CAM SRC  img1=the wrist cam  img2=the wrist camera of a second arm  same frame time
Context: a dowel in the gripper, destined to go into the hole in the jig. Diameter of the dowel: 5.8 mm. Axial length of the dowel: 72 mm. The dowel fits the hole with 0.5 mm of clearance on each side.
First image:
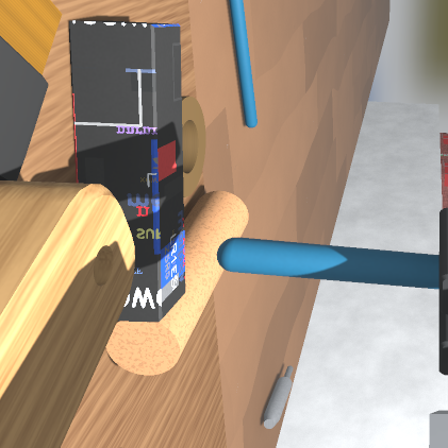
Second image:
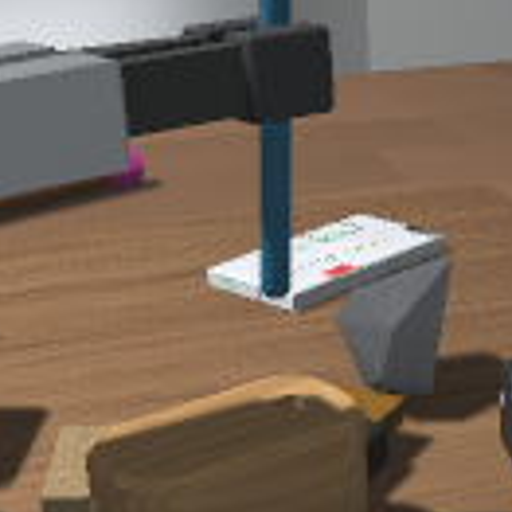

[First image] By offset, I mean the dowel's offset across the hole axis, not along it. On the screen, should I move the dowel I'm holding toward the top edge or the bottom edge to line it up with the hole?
bottom

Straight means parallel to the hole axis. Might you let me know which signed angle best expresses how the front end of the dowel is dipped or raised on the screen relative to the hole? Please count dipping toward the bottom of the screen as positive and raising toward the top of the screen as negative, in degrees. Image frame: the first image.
-3.0°

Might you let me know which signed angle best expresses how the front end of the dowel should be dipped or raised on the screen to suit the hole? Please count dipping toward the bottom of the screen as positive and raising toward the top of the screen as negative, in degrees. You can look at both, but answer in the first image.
+3.0°

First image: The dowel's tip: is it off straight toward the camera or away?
Toward, by 3.7°.

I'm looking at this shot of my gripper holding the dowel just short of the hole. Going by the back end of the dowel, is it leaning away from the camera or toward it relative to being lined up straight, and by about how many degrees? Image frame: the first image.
Away from the camera, 3.7°

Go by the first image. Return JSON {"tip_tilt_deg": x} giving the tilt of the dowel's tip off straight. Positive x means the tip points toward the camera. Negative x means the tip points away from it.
{"tip_tilt_deg": 3.7}

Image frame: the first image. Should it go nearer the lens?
No

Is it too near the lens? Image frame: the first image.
Yes
